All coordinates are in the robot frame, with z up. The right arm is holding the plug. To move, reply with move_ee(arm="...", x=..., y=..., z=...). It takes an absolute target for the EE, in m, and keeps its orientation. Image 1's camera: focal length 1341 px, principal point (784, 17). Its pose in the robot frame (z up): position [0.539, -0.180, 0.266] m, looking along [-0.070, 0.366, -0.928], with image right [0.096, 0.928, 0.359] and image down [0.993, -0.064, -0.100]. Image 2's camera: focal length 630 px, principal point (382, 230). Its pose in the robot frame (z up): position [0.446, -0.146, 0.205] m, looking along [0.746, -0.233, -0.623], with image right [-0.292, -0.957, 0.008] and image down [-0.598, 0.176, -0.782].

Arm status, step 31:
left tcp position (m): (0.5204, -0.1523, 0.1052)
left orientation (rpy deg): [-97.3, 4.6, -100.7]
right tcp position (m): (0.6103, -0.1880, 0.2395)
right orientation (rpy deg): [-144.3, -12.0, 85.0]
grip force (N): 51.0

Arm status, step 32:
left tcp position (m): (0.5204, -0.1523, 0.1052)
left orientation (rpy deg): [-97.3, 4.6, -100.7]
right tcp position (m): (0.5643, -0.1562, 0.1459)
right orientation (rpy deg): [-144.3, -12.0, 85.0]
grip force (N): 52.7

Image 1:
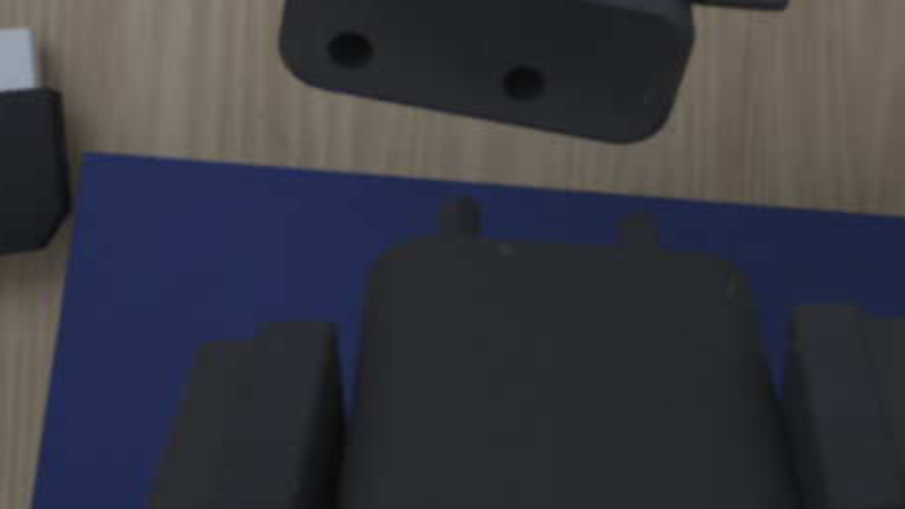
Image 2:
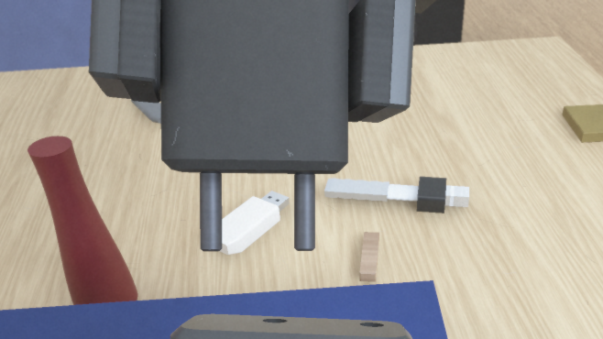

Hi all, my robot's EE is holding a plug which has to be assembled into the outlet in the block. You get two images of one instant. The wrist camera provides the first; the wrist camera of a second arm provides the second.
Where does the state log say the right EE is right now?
(0.5643, -0.1562, 0.1459)
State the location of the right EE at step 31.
(0.6103, -0.1880, 0.2395)
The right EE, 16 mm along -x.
move_ee(arm="right", x=0.5483, y=-0.1562, z=0.1459)
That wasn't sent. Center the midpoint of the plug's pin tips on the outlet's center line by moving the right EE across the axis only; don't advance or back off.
move_ee(arm="right", x=0.5544, y=-0.1686, z=0.1495)
